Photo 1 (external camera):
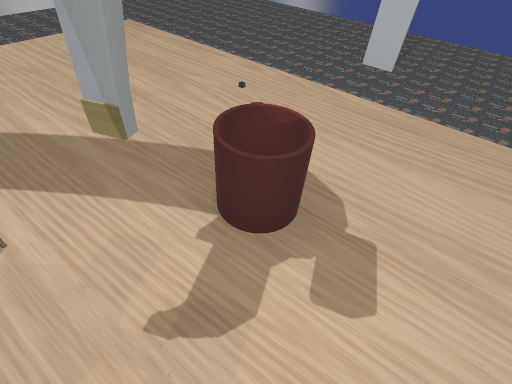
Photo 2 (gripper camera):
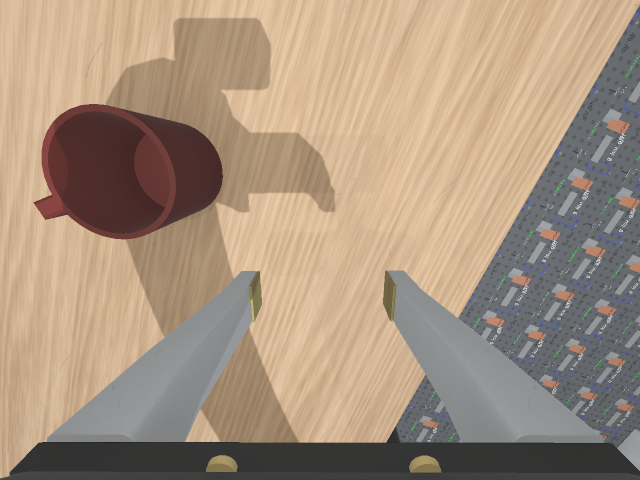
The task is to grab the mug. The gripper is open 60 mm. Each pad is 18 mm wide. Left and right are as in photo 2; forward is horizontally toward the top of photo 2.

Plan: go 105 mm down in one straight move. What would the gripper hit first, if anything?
Nothing
